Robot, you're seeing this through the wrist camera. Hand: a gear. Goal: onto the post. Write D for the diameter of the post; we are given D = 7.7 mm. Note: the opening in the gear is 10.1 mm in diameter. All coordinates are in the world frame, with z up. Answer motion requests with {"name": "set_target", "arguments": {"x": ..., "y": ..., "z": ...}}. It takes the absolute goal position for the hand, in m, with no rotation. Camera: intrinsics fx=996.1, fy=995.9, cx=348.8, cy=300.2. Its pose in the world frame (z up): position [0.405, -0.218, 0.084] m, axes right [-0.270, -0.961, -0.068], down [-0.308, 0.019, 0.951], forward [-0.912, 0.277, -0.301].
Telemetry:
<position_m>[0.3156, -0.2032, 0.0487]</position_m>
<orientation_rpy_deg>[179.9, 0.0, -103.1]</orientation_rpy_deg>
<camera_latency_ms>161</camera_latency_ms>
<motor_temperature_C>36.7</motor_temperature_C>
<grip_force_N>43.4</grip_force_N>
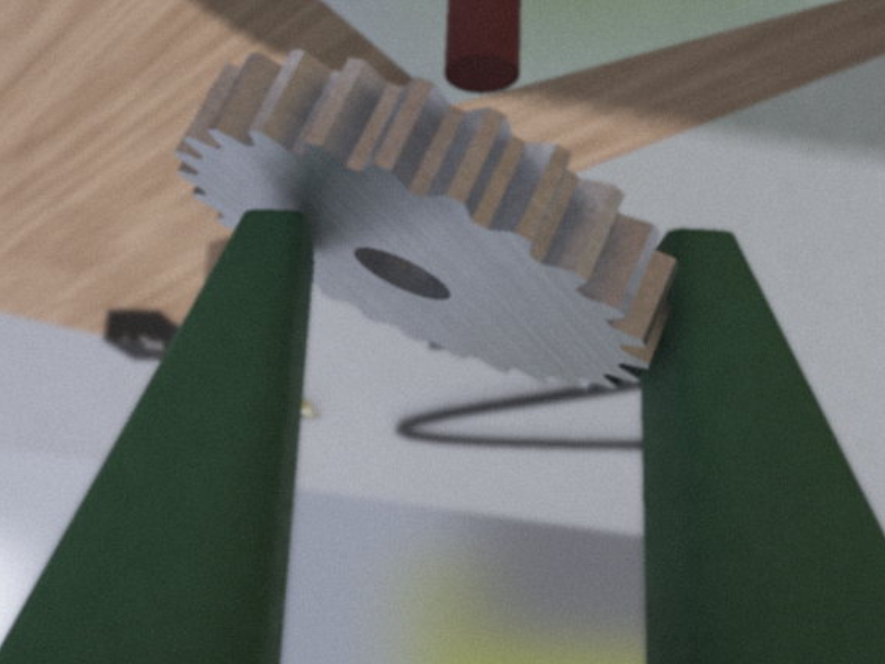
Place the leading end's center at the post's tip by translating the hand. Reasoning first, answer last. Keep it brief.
Now at [0.3156, -0.2032, 0.0487]
Move by [-0.0027, -0.0037, -0.0156]
x: 0.3156 - 0.0027 = 0.3129
y: -0.2032 - 0.0037 = -0.2069
z: 0.0487 - 0.0156 = 0.0331
Answer: {"name": "set_target", "arguments": {"x": 0.3129, "y": -0.2069, "z": 0.0331}}
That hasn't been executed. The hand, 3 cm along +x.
{"name": "set_target", "arguments": {"x": 0.3456, "y": -0.2032, "z": 0.0487}}
